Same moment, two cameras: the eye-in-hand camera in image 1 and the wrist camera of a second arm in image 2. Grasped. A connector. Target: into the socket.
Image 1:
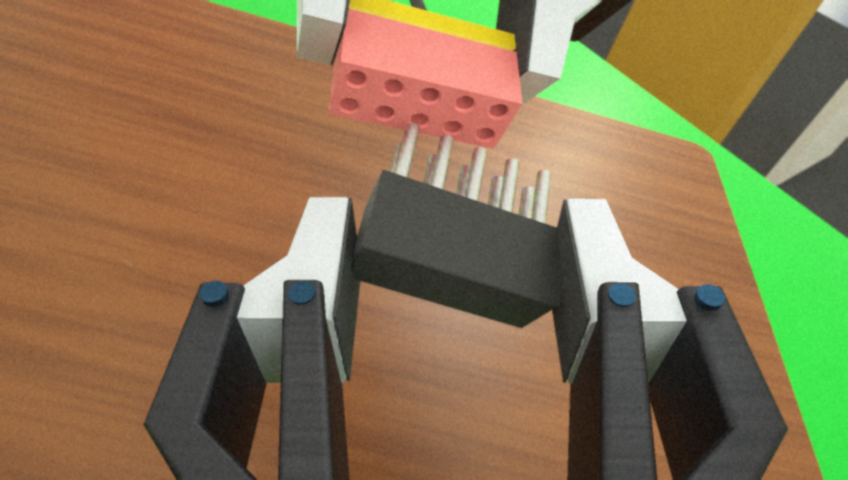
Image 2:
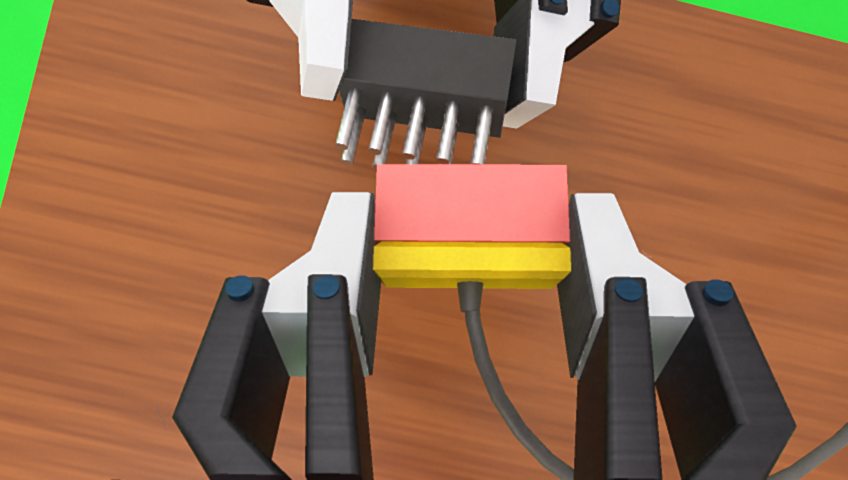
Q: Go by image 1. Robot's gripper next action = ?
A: Tilt the connector's tail end 10.8° right and 3.1° to the near side, pivoting on its leading end. Shift the connector 10.8 mm left and 11.3 mm to the near side. Then push it straight in.
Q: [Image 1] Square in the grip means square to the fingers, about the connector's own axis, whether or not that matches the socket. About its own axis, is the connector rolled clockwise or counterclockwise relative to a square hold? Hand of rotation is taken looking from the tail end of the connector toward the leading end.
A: Clockwise
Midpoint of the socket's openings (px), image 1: (424, 109)
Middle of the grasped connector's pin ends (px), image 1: (473, 160)
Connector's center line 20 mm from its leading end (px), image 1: (459, 235)
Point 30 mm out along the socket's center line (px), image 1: (424, 223)
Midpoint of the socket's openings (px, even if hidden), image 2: (469, 177)
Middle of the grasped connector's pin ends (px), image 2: (409, 164)
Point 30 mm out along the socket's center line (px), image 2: (469, 57)
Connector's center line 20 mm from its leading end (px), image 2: (424, 94)
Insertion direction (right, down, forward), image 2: [-0.01, 0.97, -0.24]
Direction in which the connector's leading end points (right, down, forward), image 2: [-0.17, 0.92, -0.34]
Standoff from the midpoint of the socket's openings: 5.7 mm
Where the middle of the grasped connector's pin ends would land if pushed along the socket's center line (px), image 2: (409, 187)
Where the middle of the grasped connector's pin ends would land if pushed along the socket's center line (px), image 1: (472, 141)
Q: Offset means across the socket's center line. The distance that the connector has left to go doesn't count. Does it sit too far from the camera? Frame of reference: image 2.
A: Yes.
